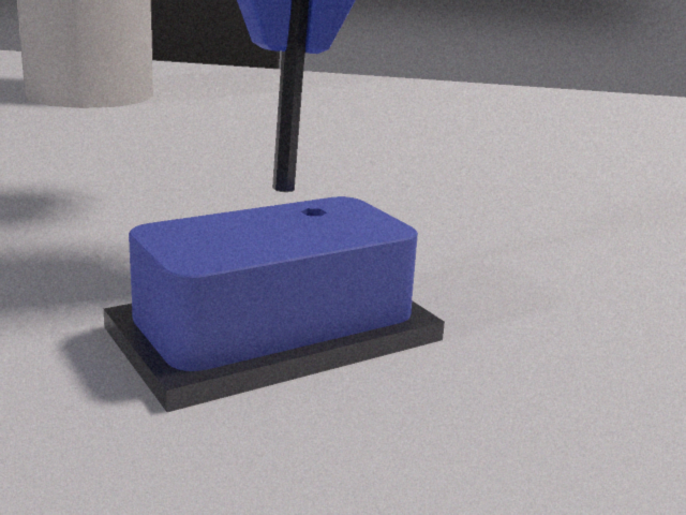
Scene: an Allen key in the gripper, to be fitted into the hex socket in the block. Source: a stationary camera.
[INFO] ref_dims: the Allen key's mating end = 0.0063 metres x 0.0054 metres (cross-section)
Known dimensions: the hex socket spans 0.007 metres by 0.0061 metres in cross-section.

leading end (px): (283, 190)
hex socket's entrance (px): (313, 212)
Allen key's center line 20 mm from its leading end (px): (288, 116)
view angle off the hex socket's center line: 71 deg
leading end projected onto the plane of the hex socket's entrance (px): (283, 197)
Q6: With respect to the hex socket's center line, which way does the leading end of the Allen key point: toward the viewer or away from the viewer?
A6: toward
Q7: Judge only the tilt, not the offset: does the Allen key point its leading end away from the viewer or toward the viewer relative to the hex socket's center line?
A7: toward
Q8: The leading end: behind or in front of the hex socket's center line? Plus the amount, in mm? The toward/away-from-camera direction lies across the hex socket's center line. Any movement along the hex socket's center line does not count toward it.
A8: behind, 11.4 mm
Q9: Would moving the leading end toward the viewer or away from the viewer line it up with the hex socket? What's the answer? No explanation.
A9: toward
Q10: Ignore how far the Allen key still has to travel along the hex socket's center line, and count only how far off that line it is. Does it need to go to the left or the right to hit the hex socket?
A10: right
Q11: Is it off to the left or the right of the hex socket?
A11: left
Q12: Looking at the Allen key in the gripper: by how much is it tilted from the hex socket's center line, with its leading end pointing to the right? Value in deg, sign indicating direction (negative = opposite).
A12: -3
